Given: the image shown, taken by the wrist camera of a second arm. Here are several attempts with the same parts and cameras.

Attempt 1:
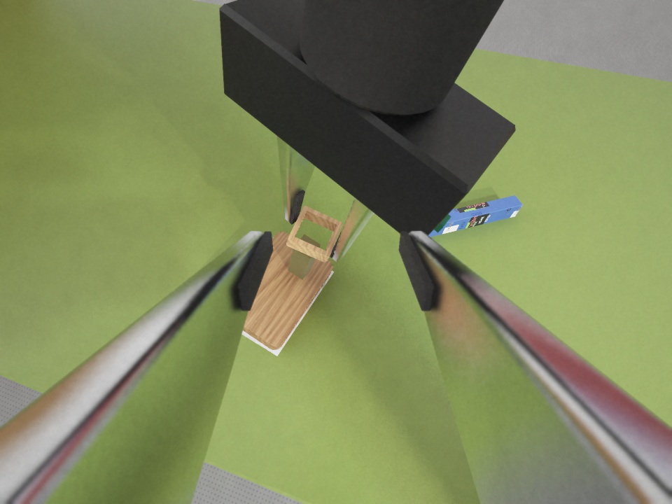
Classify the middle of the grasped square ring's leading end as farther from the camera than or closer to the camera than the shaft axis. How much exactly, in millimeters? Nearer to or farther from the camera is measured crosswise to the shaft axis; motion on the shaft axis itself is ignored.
2.3 mm closer
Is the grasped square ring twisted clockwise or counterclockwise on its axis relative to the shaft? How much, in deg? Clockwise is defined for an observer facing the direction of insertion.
12 deg counterclockwise
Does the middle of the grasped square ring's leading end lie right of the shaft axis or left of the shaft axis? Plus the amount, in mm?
2.3 mm right
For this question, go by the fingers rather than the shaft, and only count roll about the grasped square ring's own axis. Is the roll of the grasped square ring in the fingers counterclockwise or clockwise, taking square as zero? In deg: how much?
20 deg counterclockwise
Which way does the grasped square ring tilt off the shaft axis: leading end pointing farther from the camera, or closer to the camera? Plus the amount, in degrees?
1 deg closer
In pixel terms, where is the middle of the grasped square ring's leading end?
[313, 237]

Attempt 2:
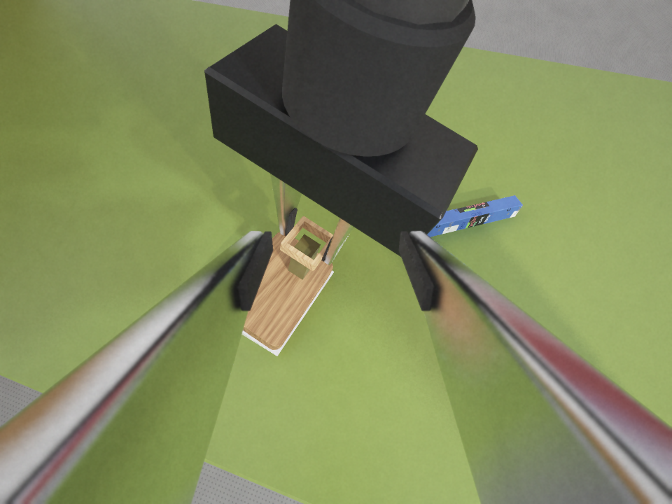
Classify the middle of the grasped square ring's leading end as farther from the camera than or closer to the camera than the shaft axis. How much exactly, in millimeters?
0.0 mm
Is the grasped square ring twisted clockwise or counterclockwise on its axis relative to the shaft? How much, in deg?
0 deg
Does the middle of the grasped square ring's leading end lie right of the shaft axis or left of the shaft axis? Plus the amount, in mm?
0.0 mm
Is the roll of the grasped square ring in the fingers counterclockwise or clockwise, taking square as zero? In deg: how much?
0 deg
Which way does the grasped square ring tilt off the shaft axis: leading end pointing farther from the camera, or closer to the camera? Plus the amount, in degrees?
0 deg
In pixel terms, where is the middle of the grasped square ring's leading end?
[307, 246]

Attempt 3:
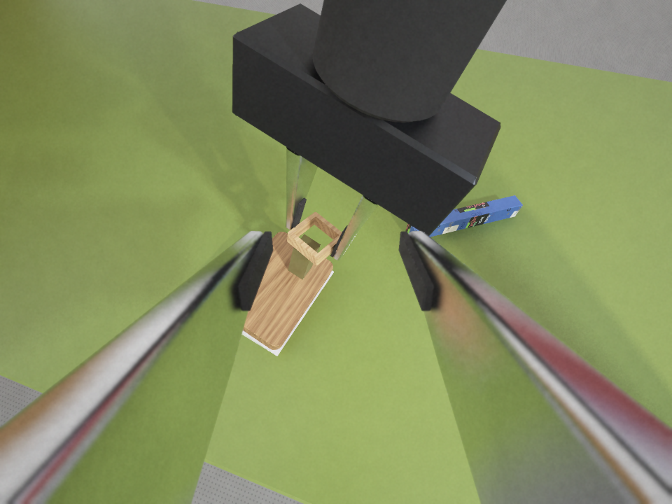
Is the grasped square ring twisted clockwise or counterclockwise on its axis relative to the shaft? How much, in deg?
11 deg clockwise
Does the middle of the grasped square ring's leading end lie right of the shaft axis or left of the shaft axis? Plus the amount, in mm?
5.1 mm right
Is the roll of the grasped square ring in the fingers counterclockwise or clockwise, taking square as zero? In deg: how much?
12 deg clockwise
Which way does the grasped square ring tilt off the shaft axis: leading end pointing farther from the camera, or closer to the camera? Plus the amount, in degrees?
6 deg closer
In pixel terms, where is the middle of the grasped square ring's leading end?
[315, 241]

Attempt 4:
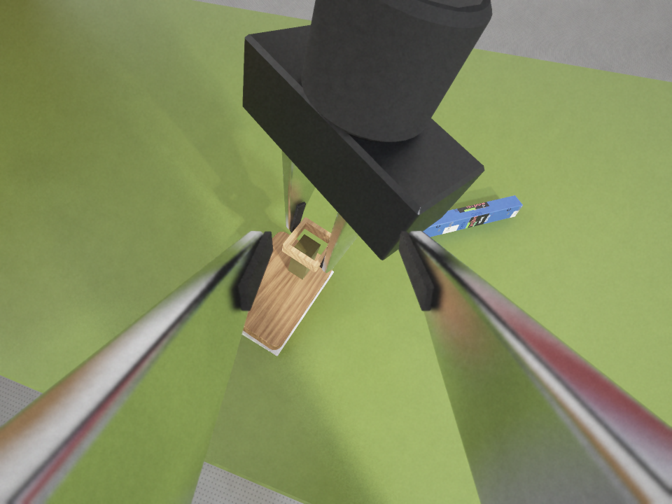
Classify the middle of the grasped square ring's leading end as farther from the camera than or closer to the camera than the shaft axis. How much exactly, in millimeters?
0.8 mm closer
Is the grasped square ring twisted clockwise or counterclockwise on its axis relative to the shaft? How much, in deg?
0 deg
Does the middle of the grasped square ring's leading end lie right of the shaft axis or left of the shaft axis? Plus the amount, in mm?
1.8 mm right
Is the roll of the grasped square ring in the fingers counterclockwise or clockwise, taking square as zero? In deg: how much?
19 deg counterclockwise
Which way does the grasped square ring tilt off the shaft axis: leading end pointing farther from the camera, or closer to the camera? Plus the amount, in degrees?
0 deg
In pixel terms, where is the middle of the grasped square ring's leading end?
[309, 247]

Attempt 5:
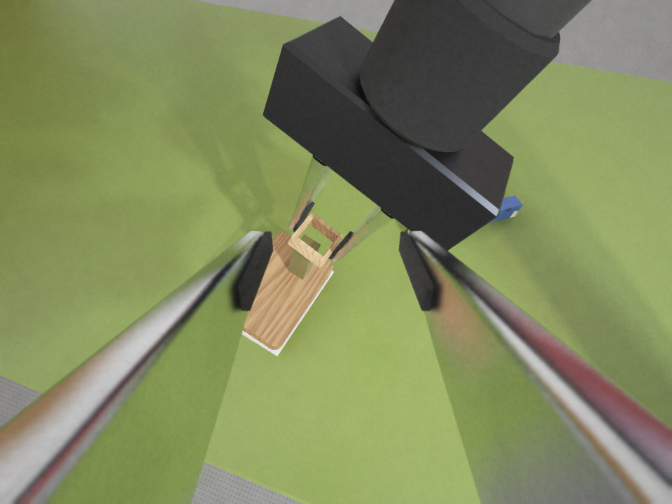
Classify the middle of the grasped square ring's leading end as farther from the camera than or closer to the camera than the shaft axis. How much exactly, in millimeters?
2.5 mm farther
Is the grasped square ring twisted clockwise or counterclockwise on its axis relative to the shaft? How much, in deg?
0 deg
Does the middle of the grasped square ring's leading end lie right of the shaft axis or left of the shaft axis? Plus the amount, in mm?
4.2 mm right
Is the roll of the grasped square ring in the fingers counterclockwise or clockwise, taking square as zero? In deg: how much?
0 deg
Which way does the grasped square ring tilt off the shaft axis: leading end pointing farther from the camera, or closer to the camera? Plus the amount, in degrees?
5 deg closer
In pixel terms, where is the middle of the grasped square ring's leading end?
[313, 242]

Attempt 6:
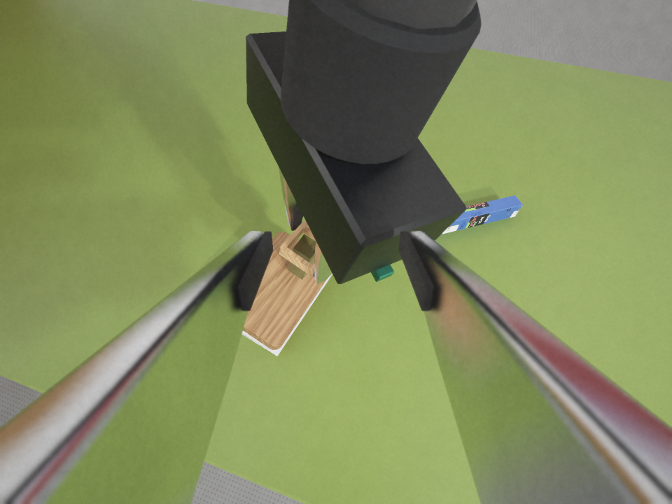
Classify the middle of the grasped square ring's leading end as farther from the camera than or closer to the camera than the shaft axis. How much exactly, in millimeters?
5.5 mm closer
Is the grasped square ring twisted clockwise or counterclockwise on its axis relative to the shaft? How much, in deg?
2 deg clockwise
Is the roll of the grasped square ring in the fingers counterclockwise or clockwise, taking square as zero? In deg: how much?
31 deg counterclockwise
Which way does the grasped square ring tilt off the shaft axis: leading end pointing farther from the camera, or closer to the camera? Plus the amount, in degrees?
2 deg closer
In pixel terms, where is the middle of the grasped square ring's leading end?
[307, 251]

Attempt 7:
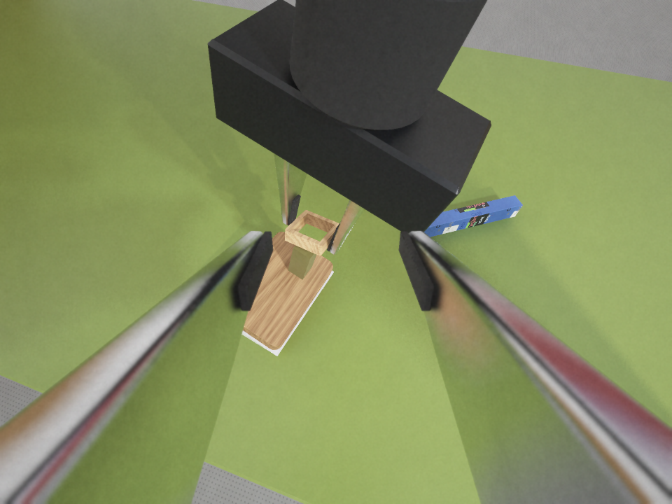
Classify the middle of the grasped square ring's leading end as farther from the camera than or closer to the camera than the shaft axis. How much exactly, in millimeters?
4.1 mm farther
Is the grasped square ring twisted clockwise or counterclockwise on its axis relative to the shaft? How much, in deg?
1 deg counterclockwise
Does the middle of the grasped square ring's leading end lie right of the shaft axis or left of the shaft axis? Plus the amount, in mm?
1.6 mm right
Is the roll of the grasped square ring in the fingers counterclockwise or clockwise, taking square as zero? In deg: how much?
2 deg clockwise
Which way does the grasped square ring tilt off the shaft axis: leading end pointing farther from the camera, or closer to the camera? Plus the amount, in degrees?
19 deg closer
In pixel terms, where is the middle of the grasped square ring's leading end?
[312, 237]

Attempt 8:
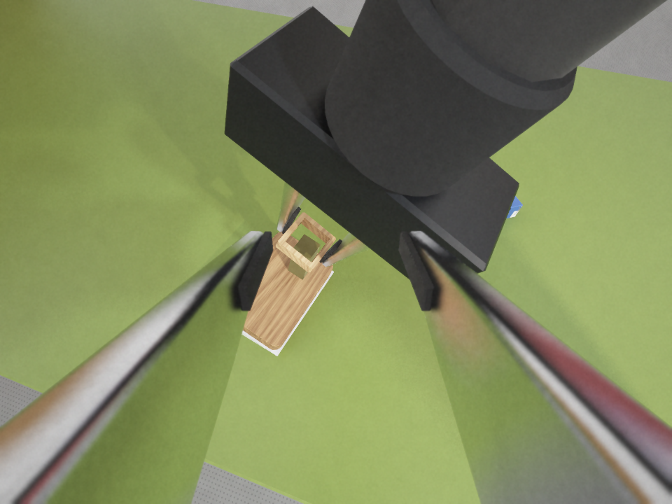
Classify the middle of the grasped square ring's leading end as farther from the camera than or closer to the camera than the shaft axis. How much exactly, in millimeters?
7.7 mm closer
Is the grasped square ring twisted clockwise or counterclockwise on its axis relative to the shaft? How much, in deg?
1 deg clockwise
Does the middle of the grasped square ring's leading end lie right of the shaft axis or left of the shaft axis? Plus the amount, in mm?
2.5 mm left
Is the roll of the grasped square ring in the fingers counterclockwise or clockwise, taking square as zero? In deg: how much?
1 deg clockwise
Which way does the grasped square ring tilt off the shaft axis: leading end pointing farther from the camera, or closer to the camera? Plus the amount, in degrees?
5 deg farther
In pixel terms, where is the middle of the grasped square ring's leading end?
[304, 244]
